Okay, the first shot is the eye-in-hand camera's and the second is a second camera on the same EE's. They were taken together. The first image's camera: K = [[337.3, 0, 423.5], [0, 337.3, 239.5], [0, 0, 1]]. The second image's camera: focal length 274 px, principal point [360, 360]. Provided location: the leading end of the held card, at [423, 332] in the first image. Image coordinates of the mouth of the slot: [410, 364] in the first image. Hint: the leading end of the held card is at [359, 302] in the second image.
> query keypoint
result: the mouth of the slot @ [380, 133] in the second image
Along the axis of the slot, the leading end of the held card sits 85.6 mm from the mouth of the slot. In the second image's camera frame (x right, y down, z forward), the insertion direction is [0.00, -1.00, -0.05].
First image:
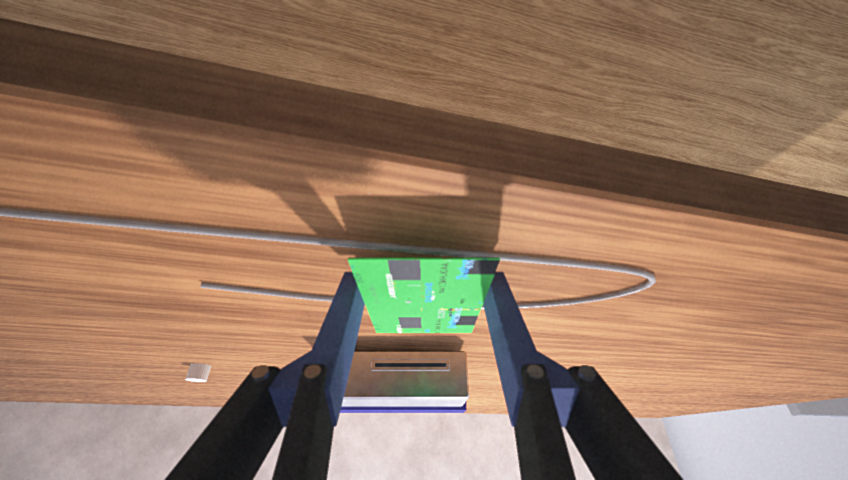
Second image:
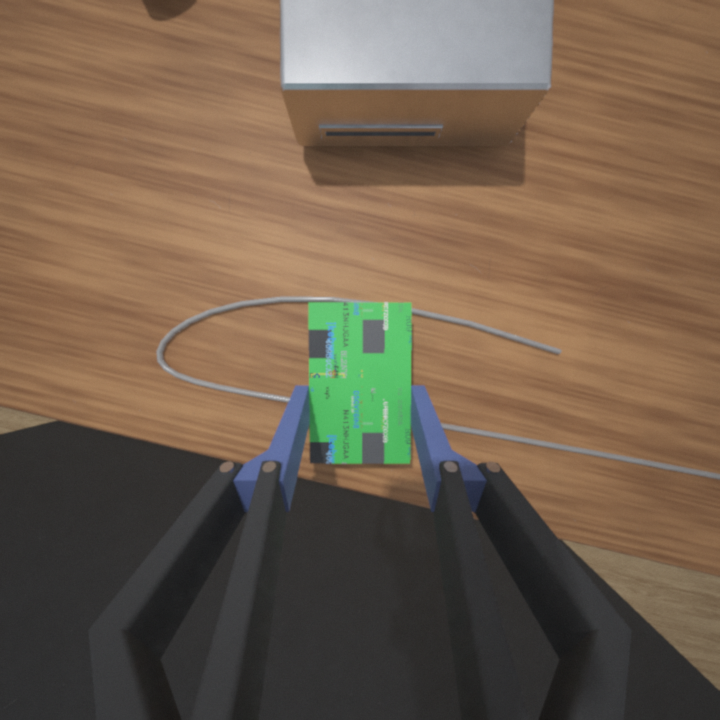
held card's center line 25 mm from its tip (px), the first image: [423, 317]
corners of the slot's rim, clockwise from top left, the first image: [375, 362], [446, 362], [446, 366], [374, 366]
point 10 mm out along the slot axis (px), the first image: [410, 361]
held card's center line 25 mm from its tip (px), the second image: [359, 350]
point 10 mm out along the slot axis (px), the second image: [380, 153]
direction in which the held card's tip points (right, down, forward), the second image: [0.00, -1.00, -0.05]
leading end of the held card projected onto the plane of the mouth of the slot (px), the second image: [359, 132]
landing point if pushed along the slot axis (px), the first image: [423, 365]
